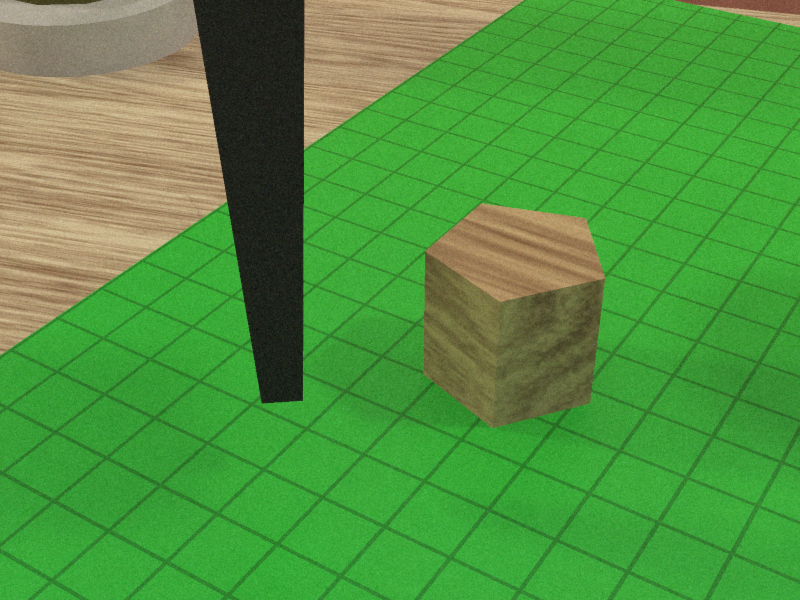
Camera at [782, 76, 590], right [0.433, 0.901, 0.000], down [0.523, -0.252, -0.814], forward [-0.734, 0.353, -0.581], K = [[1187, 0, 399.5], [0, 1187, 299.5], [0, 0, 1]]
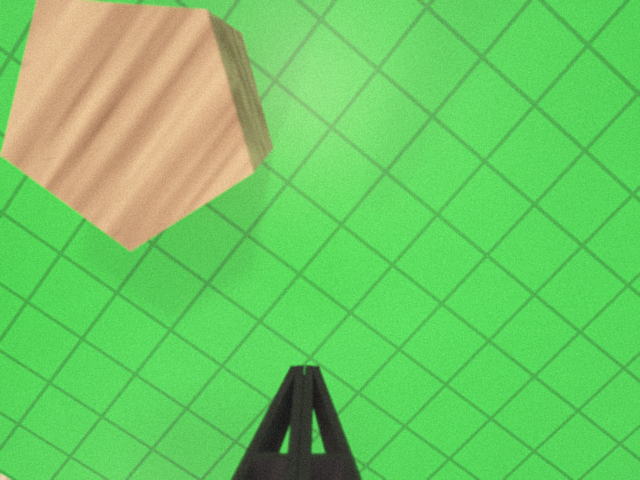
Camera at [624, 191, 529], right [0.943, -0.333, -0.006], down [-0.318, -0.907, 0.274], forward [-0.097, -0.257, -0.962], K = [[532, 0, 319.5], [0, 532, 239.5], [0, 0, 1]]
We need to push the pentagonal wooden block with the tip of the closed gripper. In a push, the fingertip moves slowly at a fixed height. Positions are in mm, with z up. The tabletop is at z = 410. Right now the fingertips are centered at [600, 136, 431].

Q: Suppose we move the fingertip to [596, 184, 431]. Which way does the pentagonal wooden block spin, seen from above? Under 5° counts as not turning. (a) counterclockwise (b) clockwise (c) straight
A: c

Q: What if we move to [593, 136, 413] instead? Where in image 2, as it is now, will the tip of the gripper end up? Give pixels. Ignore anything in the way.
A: [280, 353]
